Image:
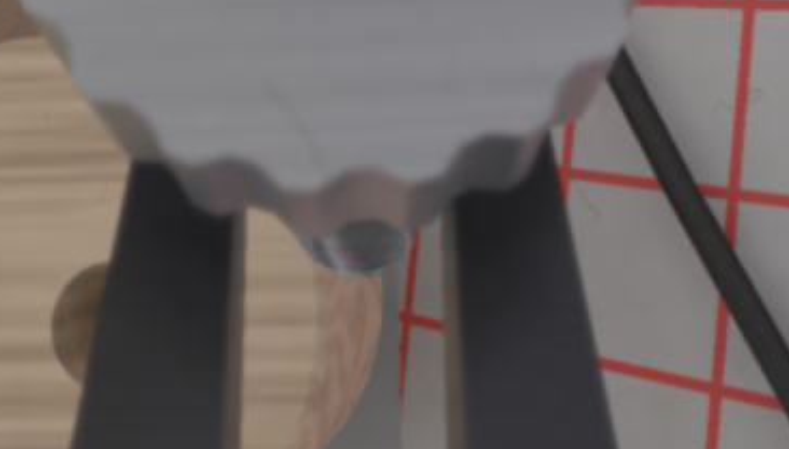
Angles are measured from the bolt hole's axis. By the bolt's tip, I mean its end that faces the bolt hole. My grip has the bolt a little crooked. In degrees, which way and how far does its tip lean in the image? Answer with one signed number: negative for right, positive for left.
5°

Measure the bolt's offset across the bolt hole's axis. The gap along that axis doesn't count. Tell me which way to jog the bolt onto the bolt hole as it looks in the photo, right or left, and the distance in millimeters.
Left, 34.4 millimeters

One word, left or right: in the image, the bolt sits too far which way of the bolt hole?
right

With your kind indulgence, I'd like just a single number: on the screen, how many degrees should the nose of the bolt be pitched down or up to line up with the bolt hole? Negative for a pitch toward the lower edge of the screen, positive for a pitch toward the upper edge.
+11°

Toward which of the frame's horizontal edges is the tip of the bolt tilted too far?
Toward the bottom edge

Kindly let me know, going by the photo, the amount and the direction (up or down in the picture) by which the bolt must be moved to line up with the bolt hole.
Down, 14.3 mm
